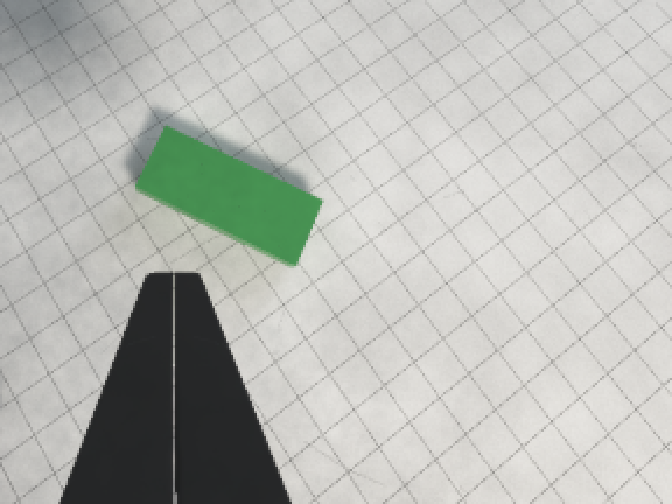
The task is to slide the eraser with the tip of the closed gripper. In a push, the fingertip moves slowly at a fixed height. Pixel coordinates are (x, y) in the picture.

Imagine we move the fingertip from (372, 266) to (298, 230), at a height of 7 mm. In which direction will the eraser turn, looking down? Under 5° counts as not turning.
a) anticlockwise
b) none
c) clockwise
b
